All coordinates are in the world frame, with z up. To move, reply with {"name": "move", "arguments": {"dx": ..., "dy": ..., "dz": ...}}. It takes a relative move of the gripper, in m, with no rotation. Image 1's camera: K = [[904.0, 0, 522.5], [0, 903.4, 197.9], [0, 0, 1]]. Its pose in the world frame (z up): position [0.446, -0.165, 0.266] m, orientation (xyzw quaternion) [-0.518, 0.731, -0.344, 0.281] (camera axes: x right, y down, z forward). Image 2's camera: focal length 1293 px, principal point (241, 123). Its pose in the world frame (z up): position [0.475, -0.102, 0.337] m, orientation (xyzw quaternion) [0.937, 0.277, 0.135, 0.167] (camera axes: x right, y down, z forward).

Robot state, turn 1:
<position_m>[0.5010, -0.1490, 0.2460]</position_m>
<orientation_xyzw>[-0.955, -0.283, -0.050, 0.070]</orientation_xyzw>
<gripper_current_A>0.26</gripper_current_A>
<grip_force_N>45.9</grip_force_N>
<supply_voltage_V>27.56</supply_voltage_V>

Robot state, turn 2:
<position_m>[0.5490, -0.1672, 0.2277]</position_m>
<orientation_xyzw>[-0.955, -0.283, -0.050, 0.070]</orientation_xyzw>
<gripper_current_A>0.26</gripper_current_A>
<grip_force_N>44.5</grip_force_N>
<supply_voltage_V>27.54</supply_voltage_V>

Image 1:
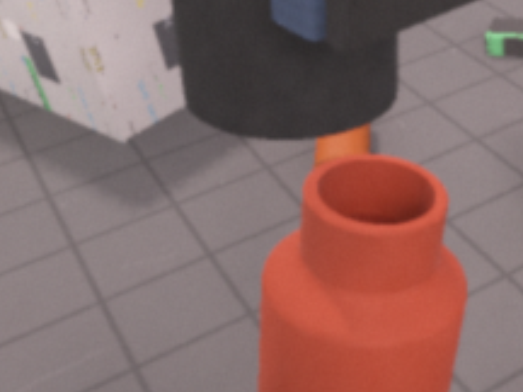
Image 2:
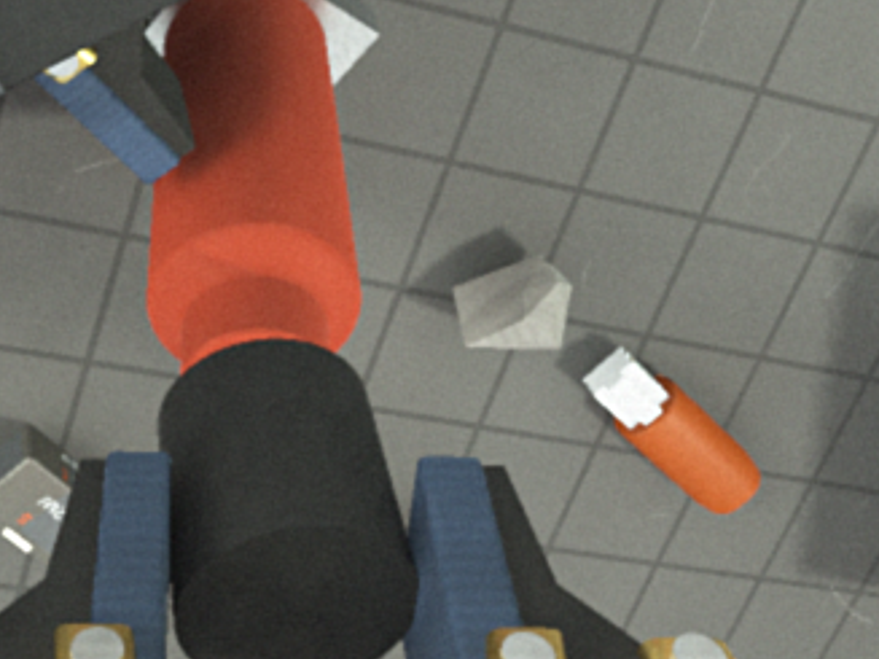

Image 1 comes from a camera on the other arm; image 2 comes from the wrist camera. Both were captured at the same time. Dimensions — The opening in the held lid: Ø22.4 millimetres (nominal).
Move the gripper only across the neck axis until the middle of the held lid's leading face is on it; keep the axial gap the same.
{"name": "move", "arguments": {"dx": 0.0105, "dy": -0.0141, "dz": -0.0036}}
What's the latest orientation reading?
[-0.955, -0.283, -0.050, 0.070]
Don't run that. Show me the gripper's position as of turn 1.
[0.5010, -0.1490, 0.2460]
